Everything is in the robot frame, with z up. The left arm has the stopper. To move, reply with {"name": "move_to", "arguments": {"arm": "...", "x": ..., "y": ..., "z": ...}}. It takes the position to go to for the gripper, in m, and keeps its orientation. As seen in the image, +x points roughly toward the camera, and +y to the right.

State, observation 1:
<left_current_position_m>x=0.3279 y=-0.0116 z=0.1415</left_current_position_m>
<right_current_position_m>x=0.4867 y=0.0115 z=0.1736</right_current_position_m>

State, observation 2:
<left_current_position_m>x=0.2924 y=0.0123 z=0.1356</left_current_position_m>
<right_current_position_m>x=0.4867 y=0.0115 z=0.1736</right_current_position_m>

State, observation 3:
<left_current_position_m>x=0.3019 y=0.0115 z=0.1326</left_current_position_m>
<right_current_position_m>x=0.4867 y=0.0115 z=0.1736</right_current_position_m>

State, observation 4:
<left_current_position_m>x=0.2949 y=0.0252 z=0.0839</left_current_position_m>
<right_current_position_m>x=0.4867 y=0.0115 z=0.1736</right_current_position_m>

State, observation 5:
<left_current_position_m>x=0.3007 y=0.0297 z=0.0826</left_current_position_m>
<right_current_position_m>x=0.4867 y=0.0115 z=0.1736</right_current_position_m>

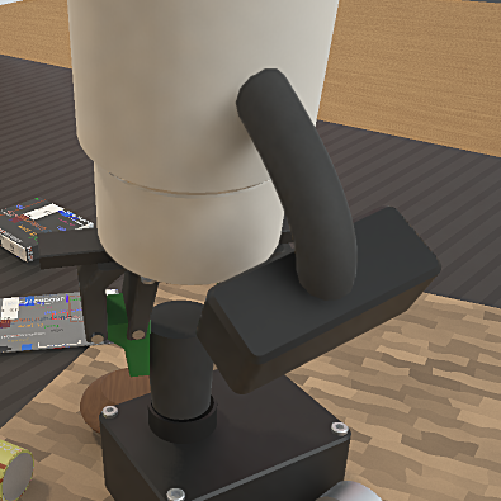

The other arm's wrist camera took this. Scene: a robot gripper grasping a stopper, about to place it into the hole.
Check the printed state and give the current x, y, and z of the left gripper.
x=0.3007 y=0.0297 z=0.0826
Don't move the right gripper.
{"name": "move_to", "arguments": {"arm": "right", "x": 0.4867, "y": 0.0115, "z": 0.1736}}
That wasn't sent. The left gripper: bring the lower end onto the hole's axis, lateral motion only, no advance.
{"name": "move_to", "arguments": {"arm": "left", "x": 0.2947, "y": 0.0308, "z": 0.0826}}
